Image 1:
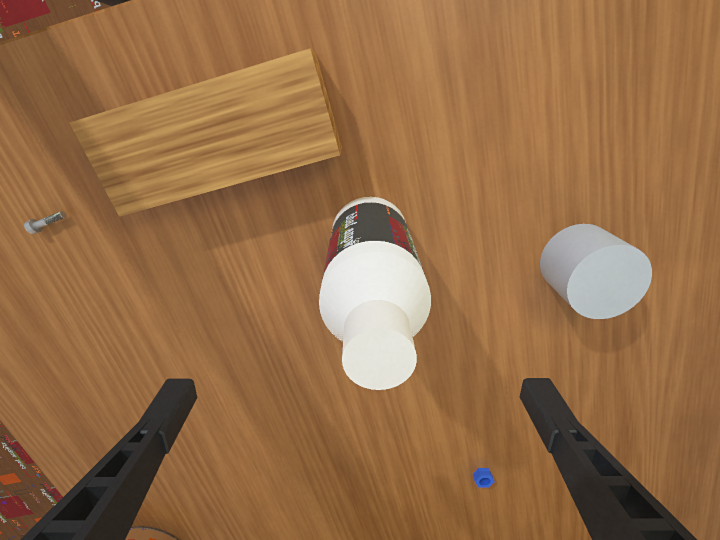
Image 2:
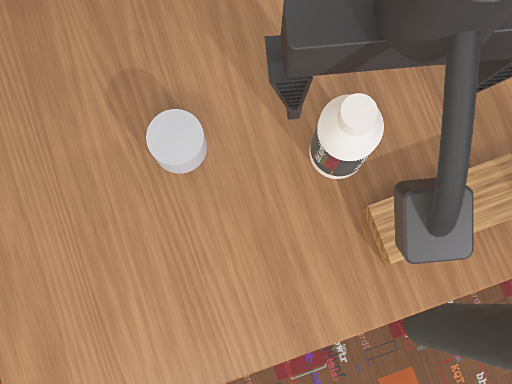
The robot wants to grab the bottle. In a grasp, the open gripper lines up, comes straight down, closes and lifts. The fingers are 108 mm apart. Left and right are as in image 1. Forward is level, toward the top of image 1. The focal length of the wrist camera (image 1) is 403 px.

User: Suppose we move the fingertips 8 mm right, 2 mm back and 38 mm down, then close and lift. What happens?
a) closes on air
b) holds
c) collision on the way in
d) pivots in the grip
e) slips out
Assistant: b

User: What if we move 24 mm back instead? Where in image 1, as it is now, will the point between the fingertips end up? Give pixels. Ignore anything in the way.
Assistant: (358, 441)

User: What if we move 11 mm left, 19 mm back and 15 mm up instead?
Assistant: (325, 468)

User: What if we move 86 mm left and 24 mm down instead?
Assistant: (137, 346)

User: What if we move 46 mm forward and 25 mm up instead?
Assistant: (358, 304)

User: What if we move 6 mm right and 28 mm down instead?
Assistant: (374, 340)

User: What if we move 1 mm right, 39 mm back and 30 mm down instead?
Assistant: (360, 412)

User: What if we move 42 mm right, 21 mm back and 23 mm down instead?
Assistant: (461, 389)

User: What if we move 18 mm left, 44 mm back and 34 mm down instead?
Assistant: (318, 413)
